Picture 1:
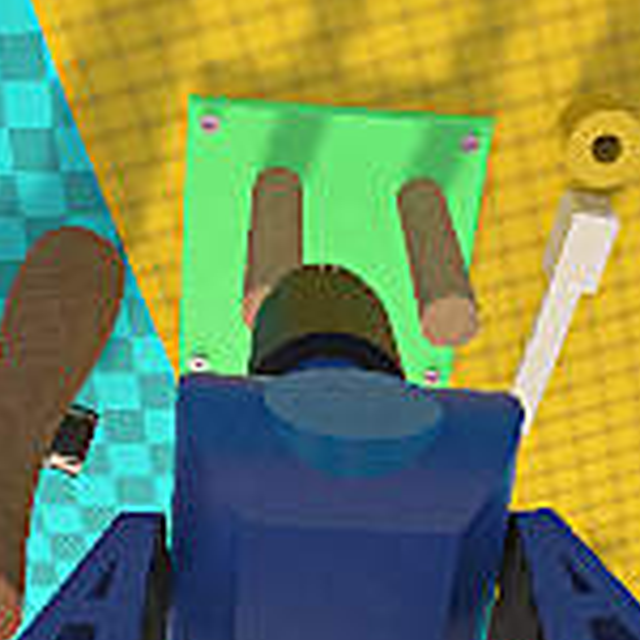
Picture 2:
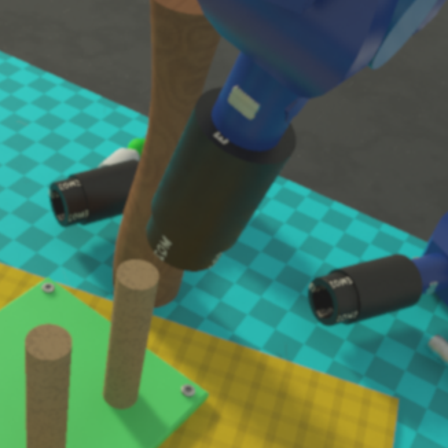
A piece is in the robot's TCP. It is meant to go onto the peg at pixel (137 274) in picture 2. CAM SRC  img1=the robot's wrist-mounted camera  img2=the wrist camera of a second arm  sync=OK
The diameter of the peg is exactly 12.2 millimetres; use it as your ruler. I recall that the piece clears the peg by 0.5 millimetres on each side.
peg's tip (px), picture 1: (271, 312)
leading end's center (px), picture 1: (320, 318)
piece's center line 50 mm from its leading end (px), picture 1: (330, 450)
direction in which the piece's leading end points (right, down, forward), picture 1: [0.00, -0.14, 0.99]
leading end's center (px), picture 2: (183, 240)
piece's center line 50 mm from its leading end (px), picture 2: (272, 75)
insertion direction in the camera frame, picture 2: [-0.10, 0.70, 0.71]
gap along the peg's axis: 29.1 mm
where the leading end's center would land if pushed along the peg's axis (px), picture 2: (167, 320)
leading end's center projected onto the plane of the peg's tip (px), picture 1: (317, 237)
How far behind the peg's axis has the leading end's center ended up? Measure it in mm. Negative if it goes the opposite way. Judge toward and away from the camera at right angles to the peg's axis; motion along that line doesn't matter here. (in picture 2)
-15.5
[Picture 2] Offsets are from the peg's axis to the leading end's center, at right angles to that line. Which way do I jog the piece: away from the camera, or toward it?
away
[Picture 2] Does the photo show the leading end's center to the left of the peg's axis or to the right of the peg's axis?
right
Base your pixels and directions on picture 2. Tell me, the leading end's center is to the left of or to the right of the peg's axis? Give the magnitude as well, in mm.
right, 10.3 mm
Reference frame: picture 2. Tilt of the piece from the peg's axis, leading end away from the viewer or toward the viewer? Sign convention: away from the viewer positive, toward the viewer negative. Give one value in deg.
6
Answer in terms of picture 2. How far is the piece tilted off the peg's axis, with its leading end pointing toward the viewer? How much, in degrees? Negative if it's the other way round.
-6
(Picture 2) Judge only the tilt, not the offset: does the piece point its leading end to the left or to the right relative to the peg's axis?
left
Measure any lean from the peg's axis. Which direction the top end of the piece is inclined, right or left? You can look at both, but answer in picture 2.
It is inclined to the right.
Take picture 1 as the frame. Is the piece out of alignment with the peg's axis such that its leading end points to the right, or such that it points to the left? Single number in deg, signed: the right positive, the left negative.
0
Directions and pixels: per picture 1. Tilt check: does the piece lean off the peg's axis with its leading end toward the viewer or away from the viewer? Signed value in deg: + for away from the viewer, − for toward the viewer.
13
